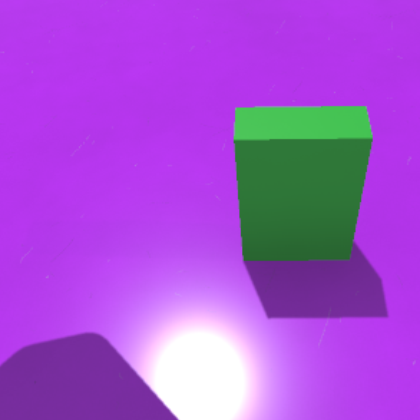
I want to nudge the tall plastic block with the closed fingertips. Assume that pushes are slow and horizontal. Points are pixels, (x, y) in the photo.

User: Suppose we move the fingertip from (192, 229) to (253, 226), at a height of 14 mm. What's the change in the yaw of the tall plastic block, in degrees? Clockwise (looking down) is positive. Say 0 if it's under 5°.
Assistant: 0
